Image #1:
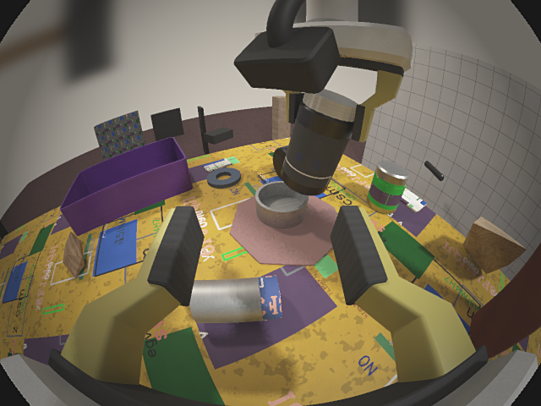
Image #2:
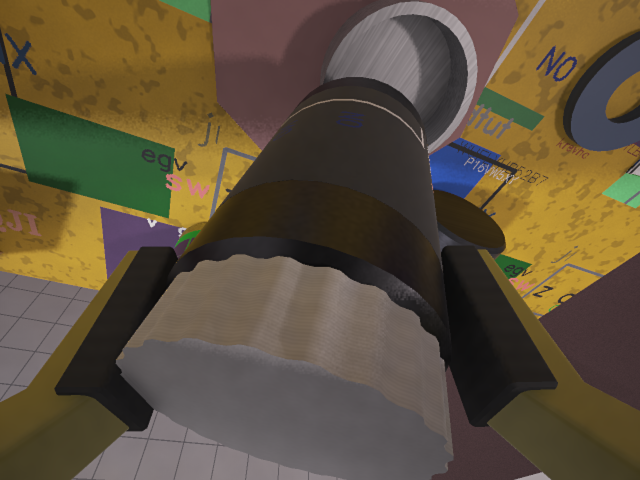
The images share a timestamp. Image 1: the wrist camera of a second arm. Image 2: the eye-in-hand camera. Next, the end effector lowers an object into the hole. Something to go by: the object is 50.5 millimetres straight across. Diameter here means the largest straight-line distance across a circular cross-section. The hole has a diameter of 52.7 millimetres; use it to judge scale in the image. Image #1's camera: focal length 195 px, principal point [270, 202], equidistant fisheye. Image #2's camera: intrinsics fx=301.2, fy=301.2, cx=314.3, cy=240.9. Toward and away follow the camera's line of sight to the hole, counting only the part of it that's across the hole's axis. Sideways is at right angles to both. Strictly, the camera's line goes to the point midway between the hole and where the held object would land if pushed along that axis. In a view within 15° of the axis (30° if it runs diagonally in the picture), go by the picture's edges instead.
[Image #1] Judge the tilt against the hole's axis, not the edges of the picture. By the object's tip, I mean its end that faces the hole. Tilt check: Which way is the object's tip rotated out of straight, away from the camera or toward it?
The tip is rotated 6.7° away from the camera.
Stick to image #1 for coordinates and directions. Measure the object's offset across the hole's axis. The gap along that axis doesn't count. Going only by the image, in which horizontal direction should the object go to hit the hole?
Leftward
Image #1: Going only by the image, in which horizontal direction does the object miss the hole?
Rightward
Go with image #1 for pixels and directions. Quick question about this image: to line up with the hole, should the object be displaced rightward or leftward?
It should be displaced leftward.
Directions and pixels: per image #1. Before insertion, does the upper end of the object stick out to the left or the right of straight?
right
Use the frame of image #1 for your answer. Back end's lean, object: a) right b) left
a
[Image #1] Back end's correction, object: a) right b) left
b
